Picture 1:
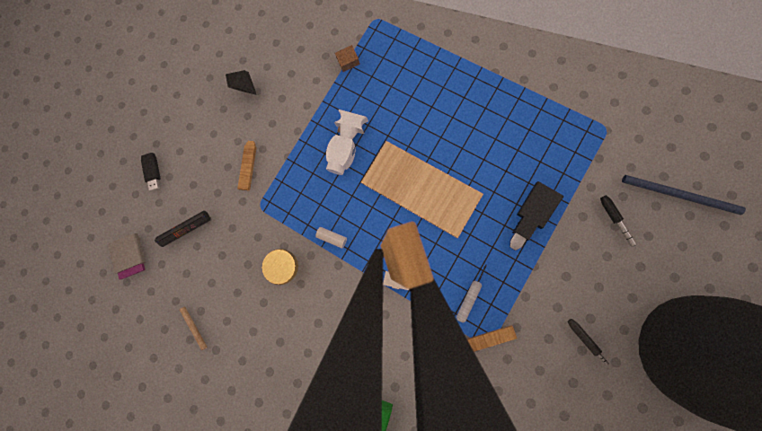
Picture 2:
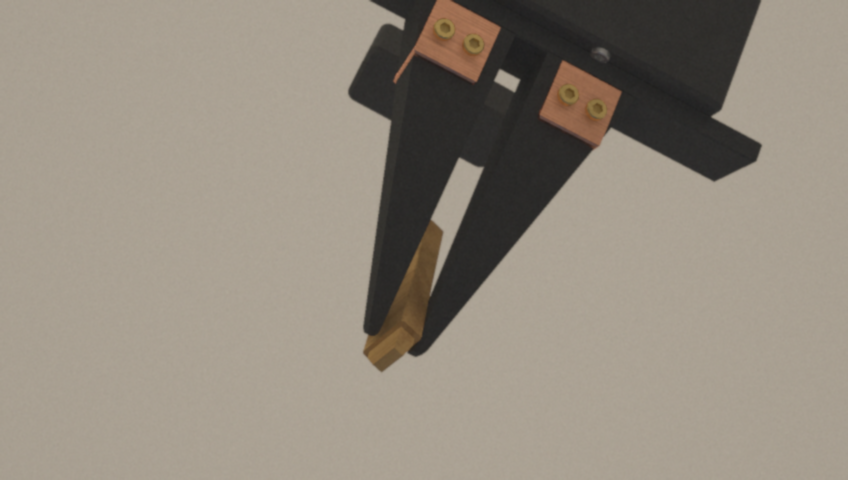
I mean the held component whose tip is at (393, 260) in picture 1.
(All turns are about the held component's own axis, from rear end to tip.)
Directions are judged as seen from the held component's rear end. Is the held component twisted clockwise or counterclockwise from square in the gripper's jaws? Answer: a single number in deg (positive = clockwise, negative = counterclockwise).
-19
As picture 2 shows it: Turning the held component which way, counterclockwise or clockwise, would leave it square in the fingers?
Counterclockwise
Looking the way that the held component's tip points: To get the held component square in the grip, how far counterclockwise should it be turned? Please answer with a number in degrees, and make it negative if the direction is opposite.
-19
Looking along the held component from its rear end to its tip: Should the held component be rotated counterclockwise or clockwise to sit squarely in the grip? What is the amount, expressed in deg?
19 degrees clockwise
